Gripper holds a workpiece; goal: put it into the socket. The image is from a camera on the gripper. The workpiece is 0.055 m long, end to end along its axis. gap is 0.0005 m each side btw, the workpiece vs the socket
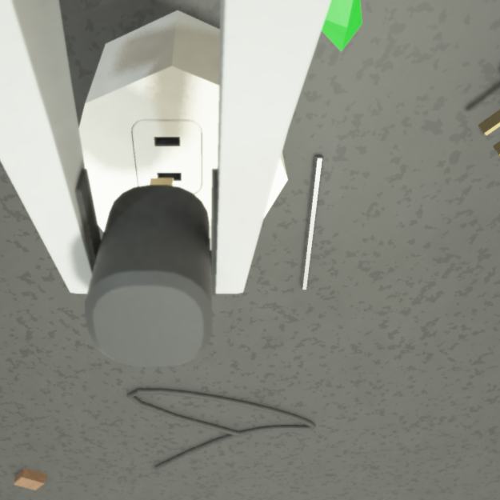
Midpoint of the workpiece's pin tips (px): (163, 200)
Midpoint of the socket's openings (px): (168, 159)
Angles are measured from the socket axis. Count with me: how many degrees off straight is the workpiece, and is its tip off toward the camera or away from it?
7.3 degrees, away from the camera.
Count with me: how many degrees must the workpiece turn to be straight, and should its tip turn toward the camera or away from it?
7.3 degrees, toward the camera.
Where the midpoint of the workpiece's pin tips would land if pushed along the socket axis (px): (166, 159)
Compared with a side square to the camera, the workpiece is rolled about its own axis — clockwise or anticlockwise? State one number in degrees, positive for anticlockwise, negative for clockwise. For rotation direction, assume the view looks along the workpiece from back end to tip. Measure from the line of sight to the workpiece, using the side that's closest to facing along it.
8.7
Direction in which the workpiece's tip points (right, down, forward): [-0.01, -0.65, 0.76]
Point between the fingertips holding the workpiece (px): (158, 284)
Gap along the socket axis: 22.0 mm
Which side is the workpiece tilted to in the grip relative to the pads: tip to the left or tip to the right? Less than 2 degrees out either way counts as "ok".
ok
